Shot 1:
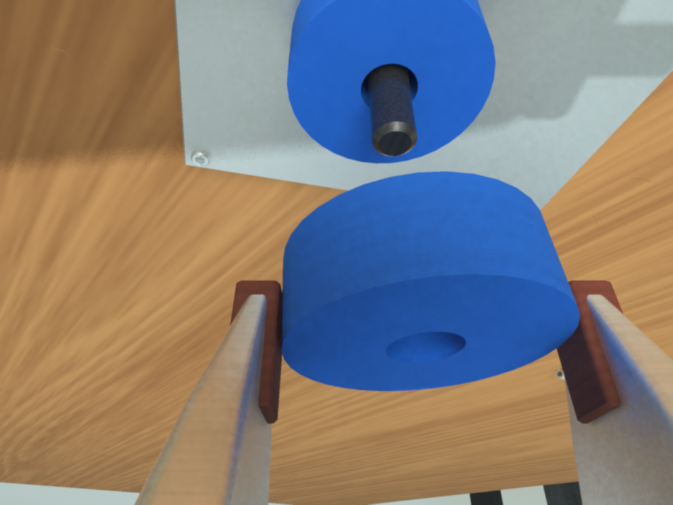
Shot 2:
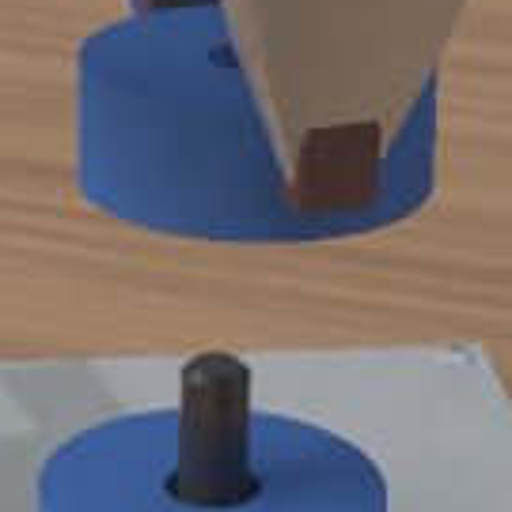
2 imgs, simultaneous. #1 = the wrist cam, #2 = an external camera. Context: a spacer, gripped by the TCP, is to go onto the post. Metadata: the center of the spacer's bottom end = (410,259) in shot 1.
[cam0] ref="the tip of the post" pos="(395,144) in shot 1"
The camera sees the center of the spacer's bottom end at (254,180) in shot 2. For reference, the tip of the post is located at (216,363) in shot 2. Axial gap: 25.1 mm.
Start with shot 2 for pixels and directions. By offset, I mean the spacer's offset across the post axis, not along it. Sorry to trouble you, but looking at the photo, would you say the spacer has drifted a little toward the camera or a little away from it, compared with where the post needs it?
away
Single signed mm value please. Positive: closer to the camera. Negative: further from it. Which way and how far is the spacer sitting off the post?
-3.4
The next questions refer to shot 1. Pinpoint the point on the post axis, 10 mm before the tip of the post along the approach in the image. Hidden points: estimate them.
(398,179)
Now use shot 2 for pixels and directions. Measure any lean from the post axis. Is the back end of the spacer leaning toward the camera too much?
No
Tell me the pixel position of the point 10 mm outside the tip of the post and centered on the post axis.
(218,294)
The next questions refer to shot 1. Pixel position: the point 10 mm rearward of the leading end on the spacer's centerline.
(418,308)
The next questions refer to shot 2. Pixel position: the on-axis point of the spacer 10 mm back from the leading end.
(256,108)
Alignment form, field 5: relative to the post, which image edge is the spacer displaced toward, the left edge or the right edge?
Right edge
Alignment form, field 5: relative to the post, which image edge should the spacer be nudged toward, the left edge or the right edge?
Left edge
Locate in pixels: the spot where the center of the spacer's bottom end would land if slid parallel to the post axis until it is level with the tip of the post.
(249,353)
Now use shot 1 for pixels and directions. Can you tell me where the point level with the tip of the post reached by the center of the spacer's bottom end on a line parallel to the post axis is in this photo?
(399,162)
